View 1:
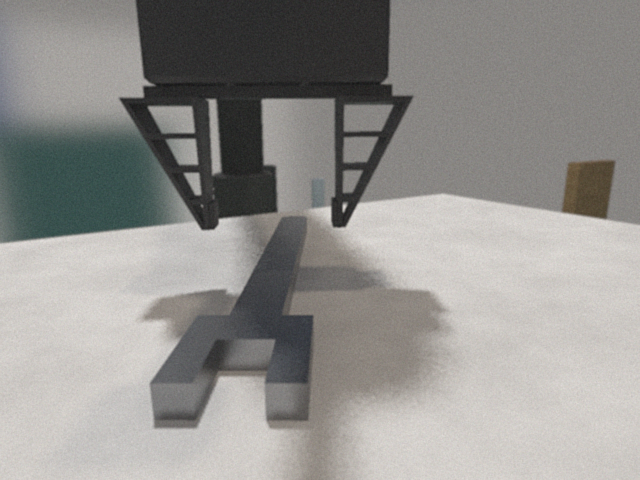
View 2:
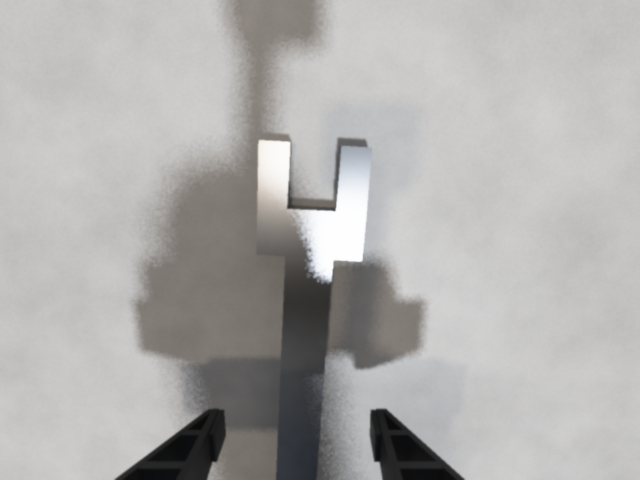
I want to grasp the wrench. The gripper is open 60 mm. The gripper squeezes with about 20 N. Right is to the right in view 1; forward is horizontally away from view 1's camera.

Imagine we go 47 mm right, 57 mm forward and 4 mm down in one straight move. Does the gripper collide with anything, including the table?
No
